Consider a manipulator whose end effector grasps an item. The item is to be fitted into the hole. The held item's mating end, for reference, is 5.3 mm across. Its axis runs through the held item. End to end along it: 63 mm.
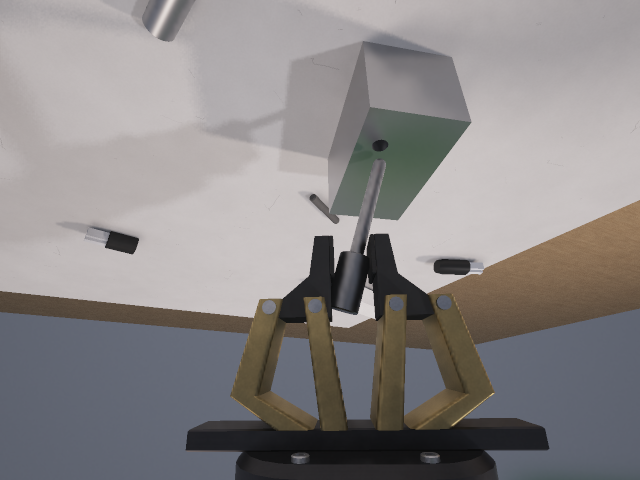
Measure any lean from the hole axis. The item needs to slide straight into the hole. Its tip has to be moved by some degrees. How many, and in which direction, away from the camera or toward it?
8 degrees, away from the camera.
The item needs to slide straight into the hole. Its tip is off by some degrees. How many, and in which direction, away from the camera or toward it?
8 degrees, toward the camera.
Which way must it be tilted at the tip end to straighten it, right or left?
left
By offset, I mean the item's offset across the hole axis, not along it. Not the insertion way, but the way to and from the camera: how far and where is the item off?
3.4 mm too far from the camera
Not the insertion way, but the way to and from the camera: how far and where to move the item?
3.4 mm closer to the camera
